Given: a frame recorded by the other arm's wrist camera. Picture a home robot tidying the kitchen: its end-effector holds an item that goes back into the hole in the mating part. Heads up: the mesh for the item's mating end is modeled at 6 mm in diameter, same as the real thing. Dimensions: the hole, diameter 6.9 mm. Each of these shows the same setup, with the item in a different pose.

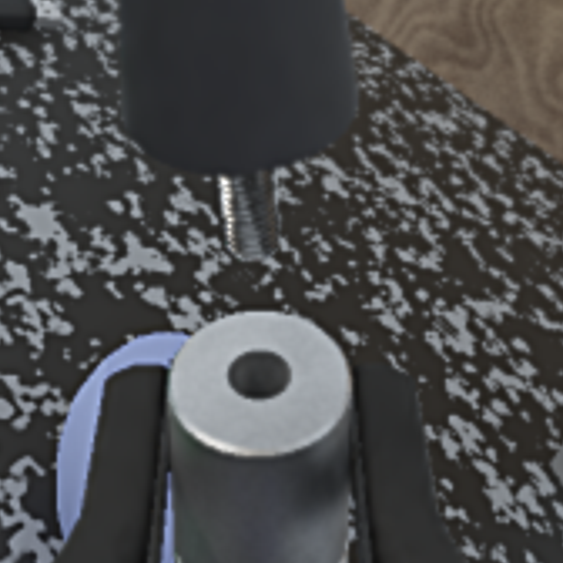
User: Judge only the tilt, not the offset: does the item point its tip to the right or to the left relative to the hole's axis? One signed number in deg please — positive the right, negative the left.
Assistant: 3.6

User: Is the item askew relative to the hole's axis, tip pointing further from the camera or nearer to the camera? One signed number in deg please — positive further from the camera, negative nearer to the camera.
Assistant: 4.9

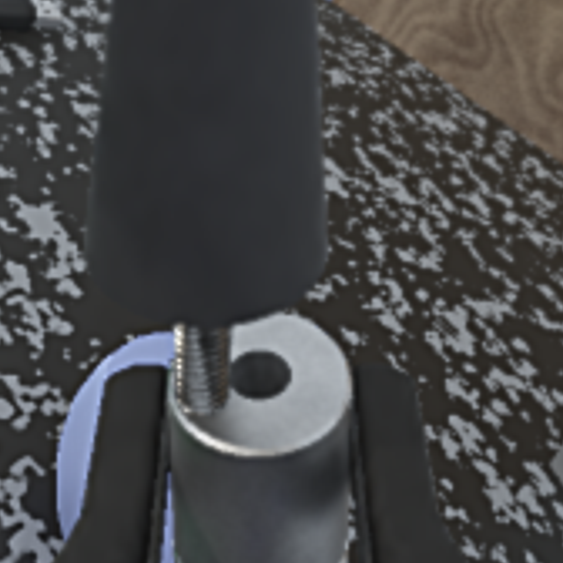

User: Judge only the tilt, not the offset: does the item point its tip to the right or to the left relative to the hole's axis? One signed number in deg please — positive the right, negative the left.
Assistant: -2.8

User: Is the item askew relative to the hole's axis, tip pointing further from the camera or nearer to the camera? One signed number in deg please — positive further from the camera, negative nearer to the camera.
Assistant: -0.1

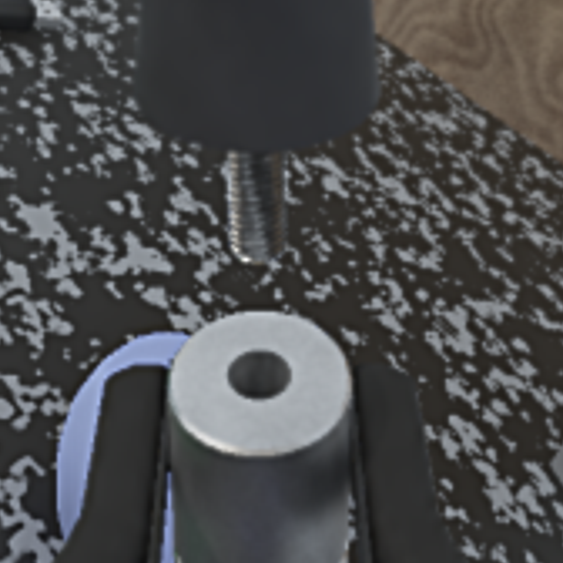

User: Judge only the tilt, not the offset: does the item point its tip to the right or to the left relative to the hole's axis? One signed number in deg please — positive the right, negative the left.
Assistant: 0.0

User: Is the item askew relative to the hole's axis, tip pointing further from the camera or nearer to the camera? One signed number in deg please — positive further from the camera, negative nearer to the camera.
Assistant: 0.0

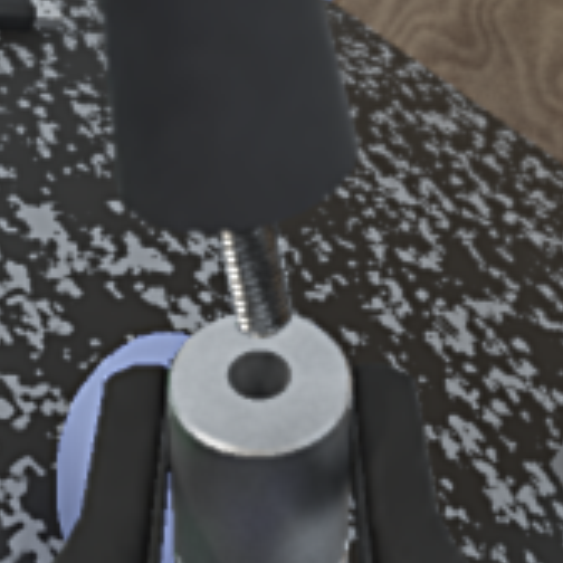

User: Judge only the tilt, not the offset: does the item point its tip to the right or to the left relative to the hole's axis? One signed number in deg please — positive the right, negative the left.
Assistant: 7.9

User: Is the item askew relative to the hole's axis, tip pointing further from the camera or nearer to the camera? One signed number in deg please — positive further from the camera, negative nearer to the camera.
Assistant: -2.2

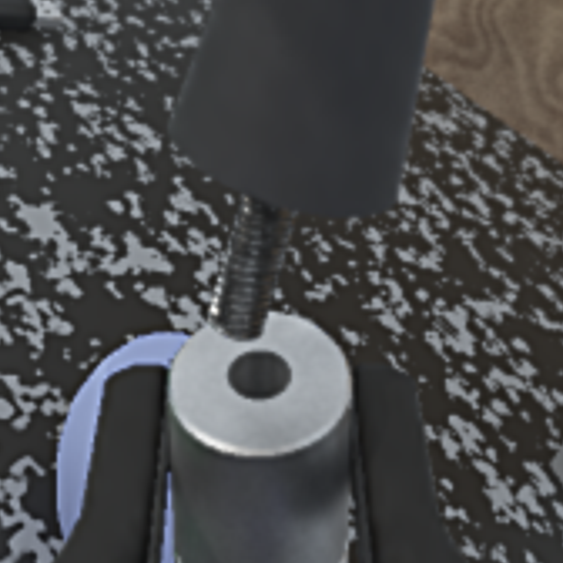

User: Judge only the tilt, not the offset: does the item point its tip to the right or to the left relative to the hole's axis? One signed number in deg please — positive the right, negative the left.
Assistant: -16.0

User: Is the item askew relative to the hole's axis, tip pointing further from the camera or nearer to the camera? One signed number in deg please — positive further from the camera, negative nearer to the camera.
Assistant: -10.2

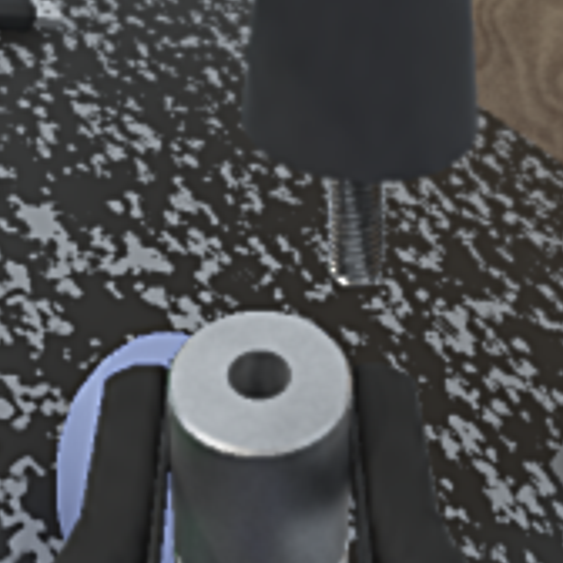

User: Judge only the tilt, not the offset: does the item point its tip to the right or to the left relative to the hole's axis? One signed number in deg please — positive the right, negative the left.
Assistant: -0.4

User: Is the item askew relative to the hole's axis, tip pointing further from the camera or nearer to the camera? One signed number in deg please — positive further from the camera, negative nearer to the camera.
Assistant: -0.1
